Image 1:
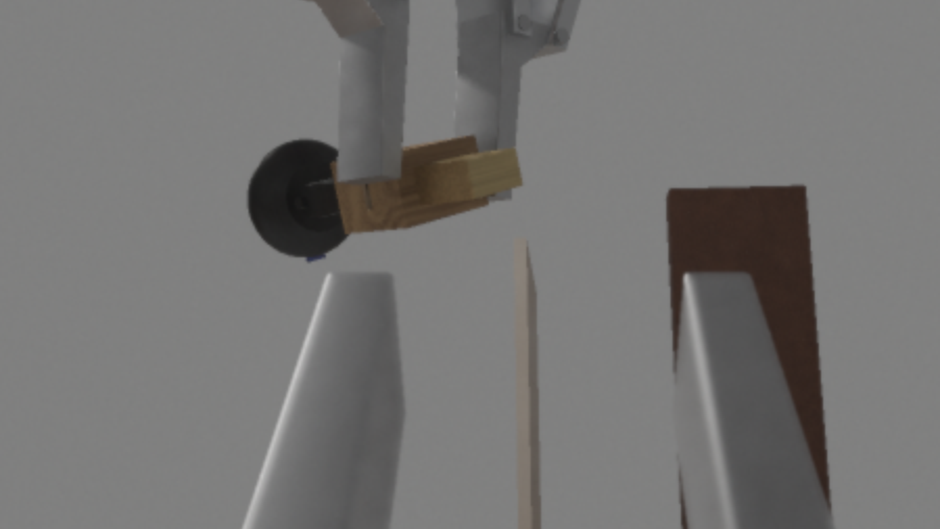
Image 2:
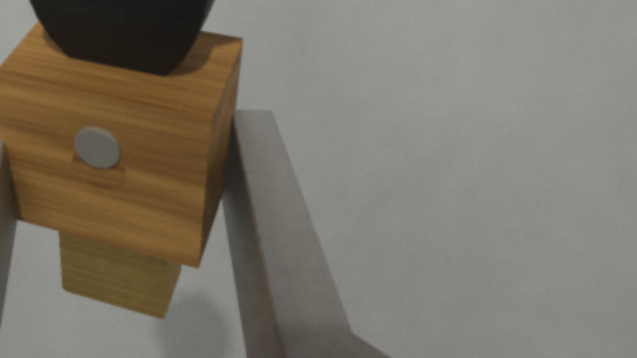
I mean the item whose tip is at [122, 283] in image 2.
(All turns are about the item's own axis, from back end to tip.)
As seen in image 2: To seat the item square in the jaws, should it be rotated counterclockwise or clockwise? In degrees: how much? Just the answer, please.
19° counterclockwise
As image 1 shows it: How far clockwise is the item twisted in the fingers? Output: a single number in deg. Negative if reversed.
-19
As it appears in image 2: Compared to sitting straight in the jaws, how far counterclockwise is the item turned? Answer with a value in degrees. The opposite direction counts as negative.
-19
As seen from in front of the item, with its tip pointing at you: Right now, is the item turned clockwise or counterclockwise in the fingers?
Counterclockwise
